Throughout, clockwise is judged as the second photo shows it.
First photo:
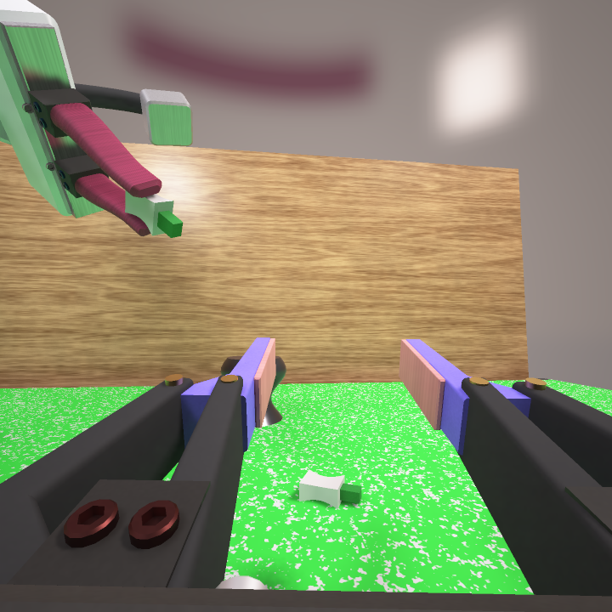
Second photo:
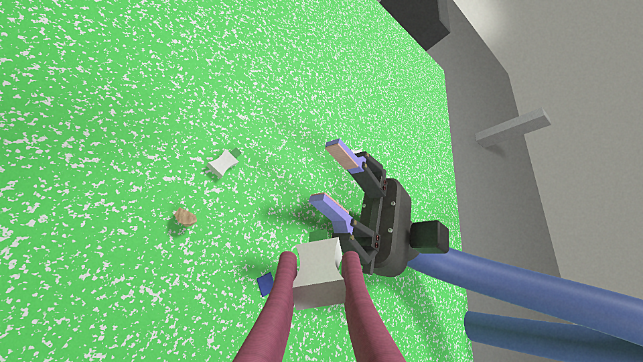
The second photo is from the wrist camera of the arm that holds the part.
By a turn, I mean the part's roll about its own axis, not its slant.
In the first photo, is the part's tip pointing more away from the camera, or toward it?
Toward
